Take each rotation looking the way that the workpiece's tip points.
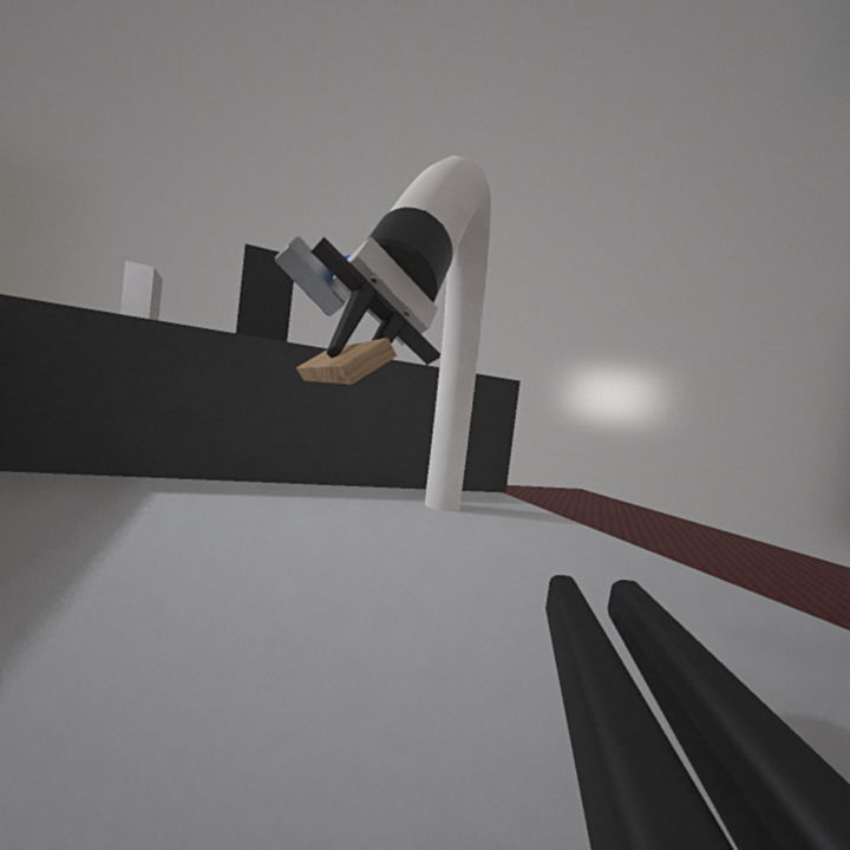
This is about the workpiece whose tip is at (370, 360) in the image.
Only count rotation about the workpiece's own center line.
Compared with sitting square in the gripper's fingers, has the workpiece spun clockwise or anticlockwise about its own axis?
Anticlockwise
